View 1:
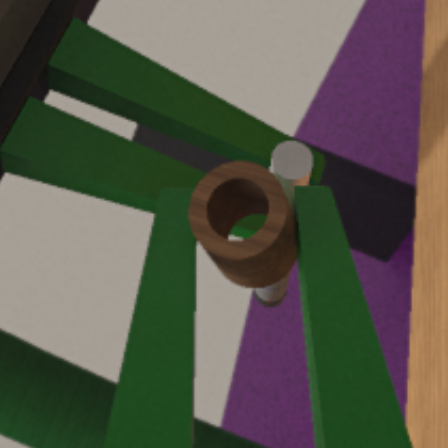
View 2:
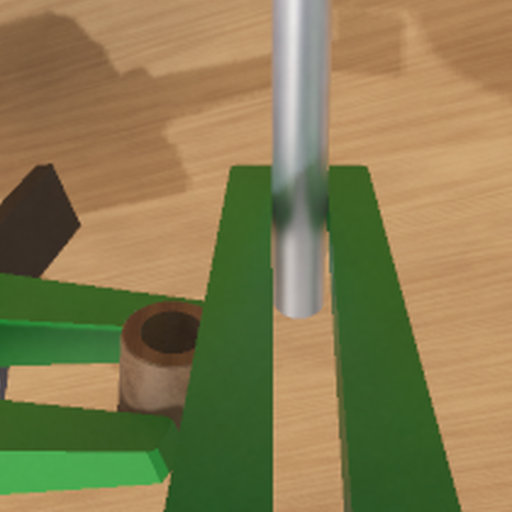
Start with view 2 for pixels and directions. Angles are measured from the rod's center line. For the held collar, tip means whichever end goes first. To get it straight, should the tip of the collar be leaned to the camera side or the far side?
Lean it 10° to the camera side.
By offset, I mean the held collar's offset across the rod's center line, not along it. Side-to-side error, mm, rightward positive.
-20.4 mm
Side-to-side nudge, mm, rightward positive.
20.4 mm
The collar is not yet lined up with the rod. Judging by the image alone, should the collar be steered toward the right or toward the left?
Toward the right
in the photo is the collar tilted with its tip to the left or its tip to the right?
right
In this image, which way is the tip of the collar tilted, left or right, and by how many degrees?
Right, 5 degrees
